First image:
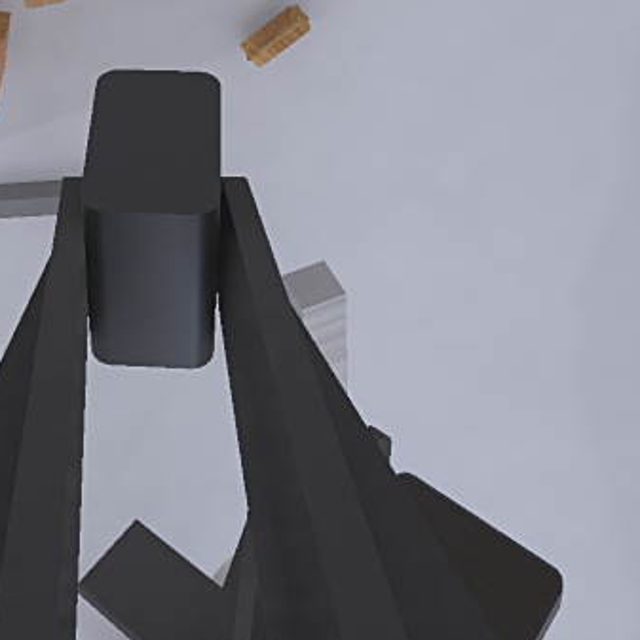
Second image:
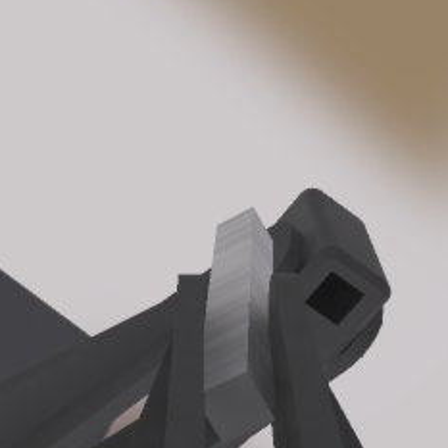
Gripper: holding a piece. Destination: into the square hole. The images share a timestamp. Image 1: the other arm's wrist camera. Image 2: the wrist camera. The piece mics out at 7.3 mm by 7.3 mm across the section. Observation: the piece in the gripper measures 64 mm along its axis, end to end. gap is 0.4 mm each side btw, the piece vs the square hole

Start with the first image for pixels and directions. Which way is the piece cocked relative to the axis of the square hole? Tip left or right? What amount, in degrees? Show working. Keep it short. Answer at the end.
Tip at [313, 284]
10 mm back along its center line: [314, 326]
If it were straight, that would be at [308, 326]
The difference has a component of 6.7 px right
At about 6.47 px/mm, that's 6.7 / 6.47 = 1.0 mm
Its back end leans asin(1.0 / 10) = 6° that way, so its tip points left
Answer: left, 6°
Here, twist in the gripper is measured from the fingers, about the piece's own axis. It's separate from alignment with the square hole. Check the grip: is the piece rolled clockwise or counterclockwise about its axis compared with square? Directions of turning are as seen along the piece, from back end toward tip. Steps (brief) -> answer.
Across its tip, its midline runs from [291, 292] to [335, 276]
Square in the fingers, that would run from [299, 300] to [326, 269]
So it's rolled about 29° counterclockwise
Answer: counterclockwise
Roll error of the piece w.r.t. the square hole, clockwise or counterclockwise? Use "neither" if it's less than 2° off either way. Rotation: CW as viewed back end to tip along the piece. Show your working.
Across its tip, its midline runs from [291, 292] to [335, 276]
Matched to the square hole, that would run from [289, 285] to [337, 283]
So it's rolled about 23° clockwise
Answer: clockwise
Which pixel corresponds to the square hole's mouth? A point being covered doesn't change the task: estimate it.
[161, 267]
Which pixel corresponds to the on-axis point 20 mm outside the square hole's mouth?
[162, 351]
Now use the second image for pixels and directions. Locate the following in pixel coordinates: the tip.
[244, 233]
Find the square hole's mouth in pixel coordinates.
[334, 298]
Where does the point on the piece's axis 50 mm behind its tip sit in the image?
[237, 357]
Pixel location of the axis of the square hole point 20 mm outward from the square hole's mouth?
[350, 352]
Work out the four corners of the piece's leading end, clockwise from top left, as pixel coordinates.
[217, 225], [253, 206], [272, 240], [236, 259]
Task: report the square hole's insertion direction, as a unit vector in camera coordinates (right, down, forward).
[-0.03, -0.33, 0.94]
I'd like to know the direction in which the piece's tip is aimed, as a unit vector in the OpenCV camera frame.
[0.05, -0.26, 0.96]
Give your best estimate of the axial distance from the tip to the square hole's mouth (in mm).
4.3 mm
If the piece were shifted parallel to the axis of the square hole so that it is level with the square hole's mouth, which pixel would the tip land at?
[243, 223]
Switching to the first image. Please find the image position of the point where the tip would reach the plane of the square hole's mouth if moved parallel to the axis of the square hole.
[315, 265]
